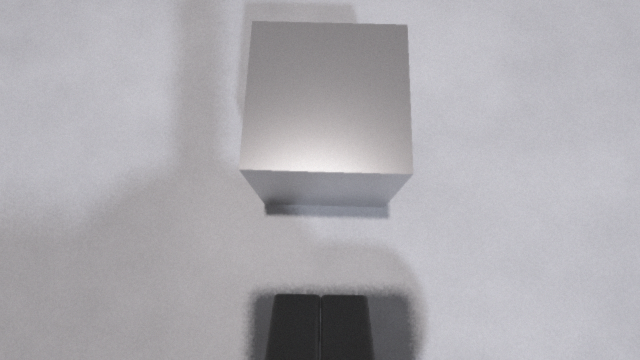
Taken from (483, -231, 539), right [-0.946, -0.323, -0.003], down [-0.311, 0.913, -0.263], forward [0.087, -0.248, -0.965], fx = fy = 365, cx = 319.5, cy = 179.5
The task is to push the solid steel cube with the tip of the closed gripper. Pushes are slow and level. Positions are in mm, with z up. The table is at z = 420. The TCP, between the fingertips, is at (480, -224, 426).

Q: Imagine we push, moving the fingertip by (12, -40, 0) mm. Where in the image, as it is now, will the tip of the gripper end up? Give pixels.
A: (325, 166)

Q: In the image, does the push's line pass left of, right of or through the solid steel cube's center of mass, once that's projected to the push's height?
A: Through it

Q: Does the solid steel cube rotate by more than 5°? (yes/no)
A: no
